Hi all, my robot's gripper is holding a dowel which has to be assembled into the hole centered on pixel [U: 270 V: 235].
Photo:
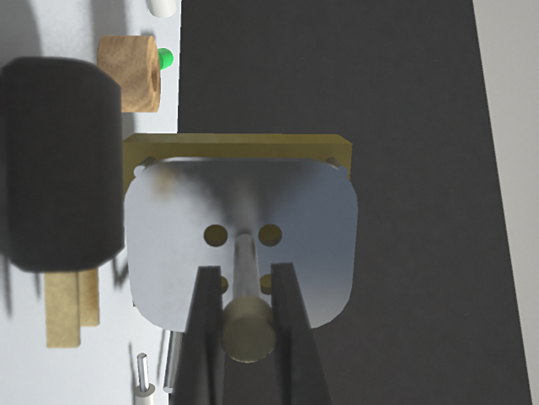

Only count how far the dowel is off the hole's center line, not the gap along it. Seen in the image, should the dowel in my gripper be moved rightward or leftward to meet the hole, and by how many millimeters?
Rightward, 9.2 mm

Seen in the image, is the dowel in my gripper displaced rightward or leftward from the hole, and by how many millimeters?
Leftward, 9.2 mm

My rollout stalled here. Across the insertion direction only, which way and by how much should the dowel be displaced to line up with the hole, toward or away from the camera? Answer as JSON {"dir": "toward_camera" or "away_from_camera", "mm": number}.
{"dir": "toward_camera", "mm": 1.1}
